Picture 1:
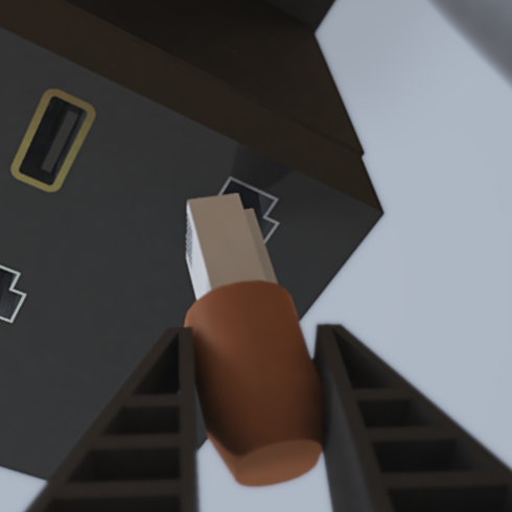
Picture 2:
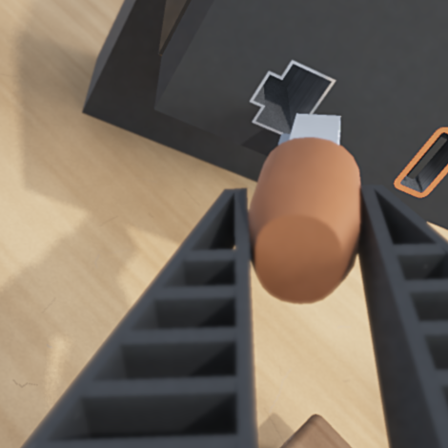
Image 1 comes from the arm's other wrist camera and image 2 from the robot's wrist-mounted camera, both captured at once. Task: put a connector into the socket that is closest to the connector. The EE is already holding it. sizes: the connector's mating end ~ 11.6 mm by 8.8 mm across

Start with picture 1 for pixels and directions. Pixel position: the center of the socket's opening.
[231, 222]
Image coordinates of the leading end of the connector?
[210, 225]
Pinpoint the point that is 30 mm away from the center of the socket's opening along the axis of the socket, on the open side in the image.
[248, 365]
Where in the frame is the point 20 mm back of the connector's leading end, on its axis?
[246, 351]
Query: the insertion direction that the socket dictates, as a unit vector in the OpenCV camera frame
[-0.03, -0.60, 0.80]
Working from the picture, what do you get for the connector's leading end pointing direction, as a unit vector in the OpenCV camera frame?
[-0.20, -0.79, 0.58]
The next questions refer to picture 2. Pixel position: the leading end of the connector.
[317, 150]
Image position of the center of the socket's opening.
[293, 101]
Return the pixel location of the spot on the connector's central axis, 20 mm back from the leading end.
[307, 204]
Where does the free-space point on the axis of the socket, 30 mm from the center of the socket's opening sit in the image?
[310, 232]
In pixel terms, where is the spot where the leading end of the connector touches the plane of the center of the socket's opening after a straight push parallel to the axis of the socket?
[312, 123]
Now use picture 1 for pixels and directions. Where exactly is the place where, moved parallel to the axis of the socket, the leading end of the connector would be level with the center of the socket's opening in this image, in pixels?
[208, 197]
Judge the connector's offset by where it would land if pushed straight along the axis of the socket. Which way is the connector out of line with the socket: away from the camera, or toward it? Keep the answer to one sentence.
It is out of line toward the camera.
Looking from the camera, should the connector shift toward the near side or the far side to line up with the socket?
Far side
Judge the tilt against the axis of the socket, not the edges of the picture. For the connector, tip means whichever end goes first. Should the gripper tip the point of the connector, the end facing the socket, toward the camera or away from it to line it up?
Away from it
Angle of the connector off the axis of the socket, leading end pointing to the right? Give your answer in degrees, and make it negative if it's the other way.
-8
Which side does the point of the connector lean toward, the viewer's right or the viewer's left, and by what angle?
The viewer's left, 8°
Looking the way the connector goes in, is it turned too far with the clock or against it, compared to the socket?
Against it
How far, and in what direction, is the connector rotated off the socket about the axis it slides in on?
29 degrees counterclockwise
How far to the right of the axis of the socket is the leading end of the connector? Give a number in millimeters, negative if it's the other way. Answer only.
-2.9
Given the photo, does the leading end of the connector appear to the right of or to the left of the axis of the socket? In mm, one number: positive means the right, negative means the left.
-2.9
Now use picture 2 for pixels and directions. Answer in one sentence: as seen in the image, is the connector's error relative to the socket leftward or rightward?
Its error is rightward.
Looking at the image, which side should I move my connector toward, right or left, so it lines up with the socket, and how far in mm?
Left, 2.6 mm
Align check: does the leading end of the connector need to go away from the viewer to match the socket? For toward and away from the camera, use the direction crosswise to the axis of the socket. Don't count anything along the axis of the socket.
No
